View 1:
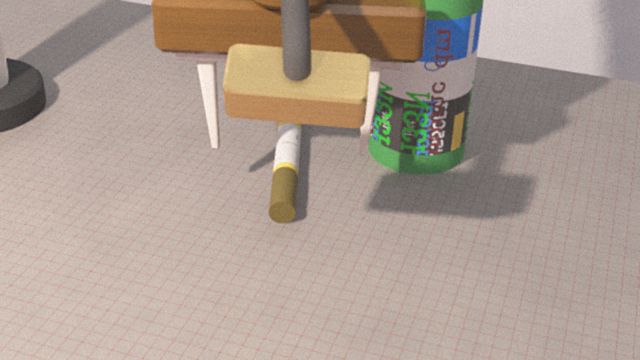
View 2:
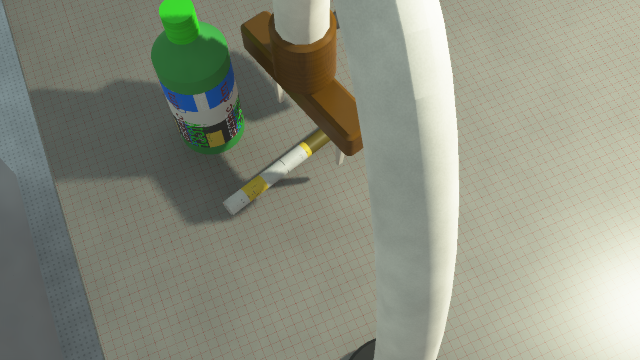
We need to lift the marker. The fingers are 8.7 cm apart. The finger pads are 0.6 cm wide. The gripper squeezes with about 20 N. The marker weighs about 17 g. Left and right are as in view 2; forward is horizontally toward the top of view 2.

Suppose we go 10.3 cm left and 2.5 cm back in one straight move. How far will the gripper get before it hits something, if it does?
About 1.6 cm
